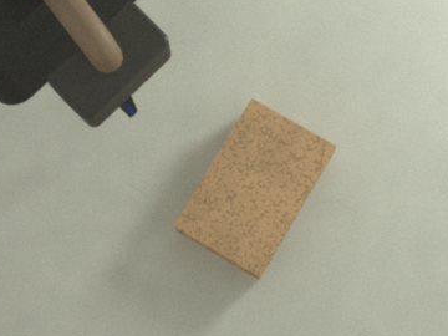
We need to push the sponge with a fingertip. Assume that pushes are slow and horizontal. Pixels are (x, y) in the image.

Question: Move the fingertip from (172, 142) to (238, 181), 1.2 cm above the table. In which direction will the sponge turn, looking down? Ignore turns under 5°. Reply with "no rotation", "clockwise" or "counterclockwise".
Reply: no rotation
